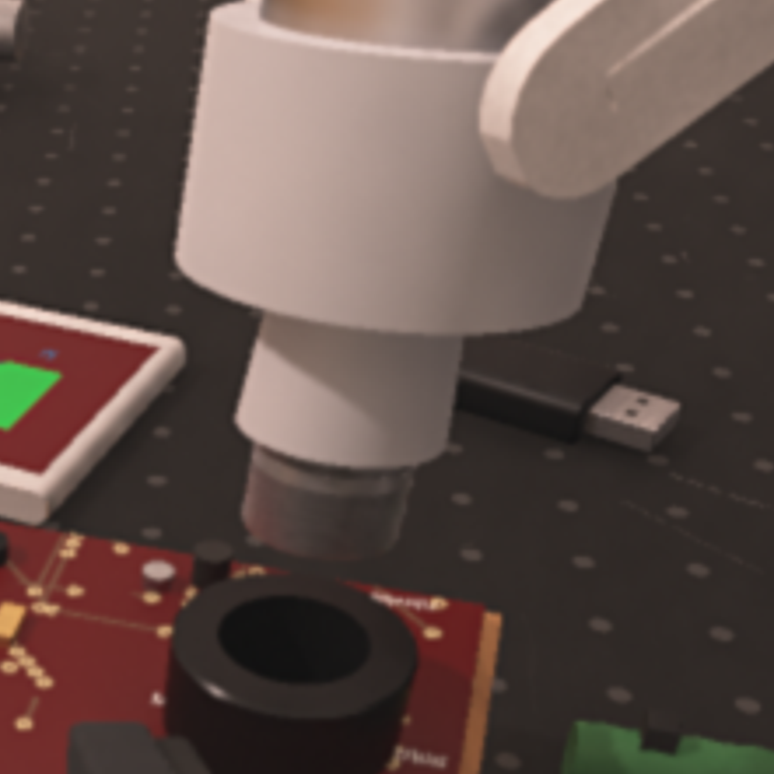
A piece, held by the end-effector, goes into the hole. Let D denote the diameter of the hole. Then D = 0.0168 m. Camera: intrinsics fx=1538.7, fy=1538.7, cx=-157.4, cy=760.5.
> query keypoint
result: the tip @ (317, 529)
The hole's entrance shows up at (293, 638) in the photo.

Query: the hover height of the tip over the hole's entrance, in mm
15.9

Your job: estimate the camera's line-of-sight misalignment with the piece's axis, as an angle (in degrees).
67

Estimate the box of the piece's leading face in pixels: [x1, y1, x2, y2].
[244, 500, 392, 560]

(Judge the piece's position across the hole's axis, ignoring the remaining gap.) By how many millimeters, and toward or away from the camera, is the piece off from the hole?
2.1 mm toward the camera.

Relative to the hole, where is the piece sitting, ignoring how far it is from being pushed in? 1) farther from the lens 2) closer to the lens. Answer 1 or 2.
2

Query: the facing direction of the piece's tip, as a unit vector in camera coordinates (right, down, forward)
[-0.03, 0.84, 0.55]

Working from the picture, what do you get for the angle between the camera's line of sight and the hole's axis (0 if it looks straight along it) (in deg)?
54

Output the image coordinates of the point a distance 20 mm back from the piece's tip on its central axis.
(358, 340)

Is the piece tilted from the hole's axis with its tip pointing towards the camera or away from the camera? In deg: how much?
9 deg towards

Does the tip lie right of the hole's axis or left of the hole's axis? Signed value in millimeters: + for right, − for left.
+0.5

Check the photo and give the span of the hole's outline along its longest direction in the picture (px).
154

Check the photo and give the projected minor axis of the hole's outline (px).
88

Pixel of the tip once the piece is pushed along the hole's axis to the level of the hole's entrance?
(295, 650)

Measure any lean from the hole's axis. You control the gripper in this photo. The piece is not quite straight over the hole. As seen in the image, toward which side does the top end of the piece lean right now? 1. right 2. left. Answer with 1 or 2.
1

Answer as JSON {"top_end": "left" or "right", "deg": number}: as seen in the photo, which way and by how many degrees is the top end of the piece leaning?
{"top_end": "right", "deg": 2}
